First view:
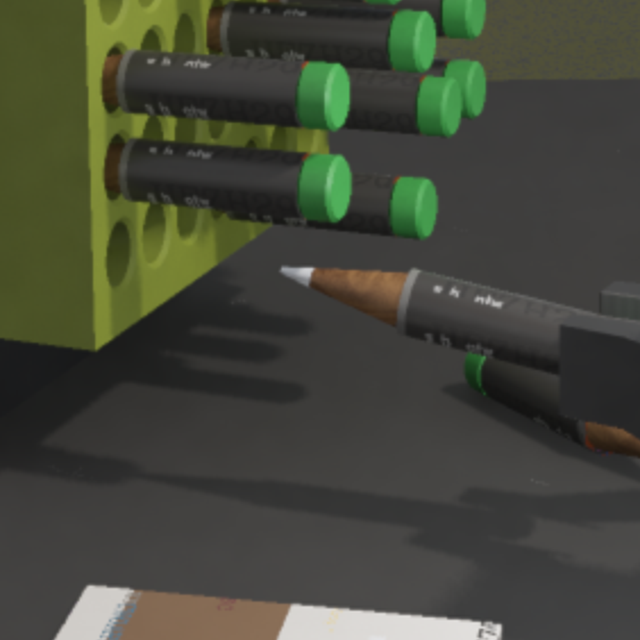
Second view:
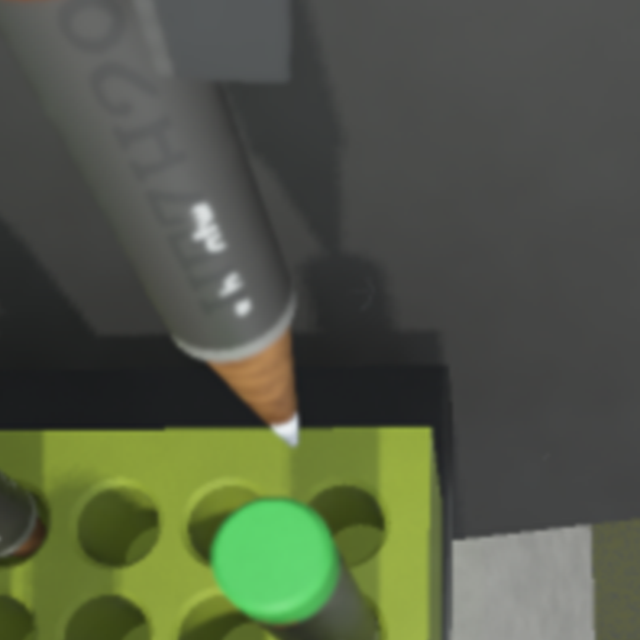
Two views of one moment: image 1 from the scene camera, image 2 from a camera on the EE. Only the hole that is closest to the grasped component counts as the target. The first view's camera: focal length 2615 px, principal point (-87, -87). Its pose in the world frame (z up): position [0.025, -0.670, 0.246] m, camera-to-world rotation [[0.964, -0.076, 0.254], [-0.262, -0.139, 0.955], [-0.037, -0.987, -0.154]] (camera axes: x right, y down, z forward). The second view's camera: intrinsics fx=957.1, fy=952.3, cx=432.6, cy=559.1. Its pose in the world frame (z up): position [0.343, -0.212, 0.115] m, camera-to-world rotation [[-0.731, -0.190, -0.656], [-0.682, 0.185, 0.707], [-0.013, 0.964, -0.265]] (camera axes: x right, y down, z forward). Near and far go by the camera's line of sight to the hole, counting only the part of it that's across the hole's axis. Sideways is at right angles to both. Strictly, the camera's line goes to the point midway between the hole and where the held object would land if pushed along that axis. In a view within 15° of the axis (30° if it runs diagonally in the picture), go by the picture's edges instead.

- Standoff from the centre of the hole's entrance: 42 mm
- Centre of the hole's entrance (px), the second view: (341, 522)
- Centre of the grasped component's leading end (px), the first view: (281, 270)
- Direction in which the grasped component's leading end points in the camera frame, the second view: [0.11, 0.41, 0.91]
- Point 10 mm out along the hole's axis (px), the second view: (333, 506)
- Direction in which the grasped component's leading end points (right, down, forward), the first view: [-0.90, -0.19, 0.40]
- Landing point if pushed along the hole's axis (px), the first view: (123, 252)

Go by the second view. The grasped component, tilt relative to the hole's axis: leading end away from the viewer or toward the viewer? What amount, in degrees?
Toward, 9°
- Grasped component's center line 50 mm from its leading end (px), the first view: (483, 321)
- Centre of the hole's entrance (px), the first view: (121, 254)
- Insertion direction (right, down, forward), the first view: [-0.88, -0.04, 0.48]
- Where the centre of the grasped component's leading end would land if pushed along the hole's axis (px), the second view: (335, 524)
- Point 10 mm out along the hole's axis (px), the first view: (158, 258)
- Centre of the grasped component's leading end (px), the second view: (293, 441)
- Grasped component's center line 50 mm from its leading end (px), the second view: (178, 191)

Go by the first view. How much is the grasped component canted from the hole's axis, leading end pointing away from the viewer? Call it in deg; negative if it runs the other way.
-6

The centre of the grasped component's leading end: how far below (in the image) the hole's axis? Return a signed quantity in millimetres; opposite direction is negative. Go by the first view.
-1
